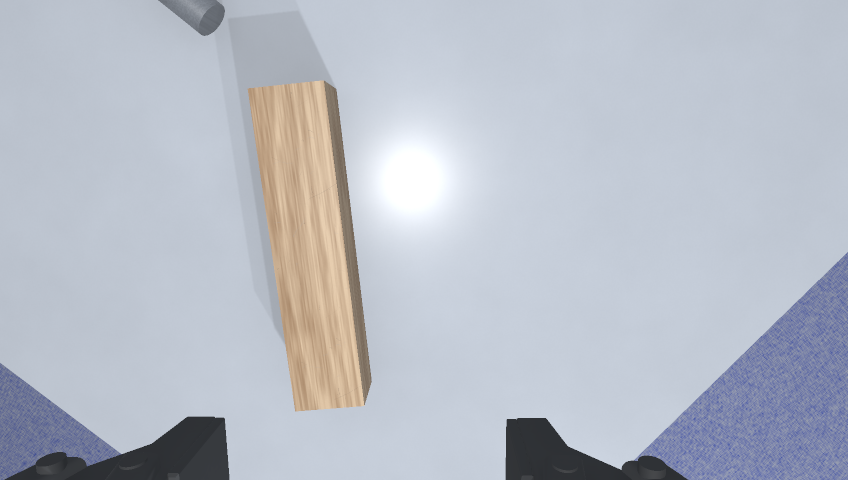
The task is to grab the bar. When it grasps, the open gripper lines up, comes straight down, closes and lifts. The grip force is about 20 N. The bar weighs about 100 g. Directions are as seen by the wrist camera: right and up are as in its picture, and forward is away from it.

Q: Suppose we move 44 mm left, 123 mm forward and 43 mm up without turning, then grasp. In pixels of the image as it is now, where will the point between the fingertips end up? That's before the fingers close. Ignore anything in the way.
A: (302, 256)

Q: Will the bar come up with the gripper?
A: No.

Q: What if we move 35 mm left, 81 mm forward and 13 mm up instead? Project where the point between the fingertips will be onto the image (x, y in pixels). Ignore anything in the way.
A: (298, 337)

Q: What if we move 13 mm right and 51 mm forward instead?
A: (424, 395)
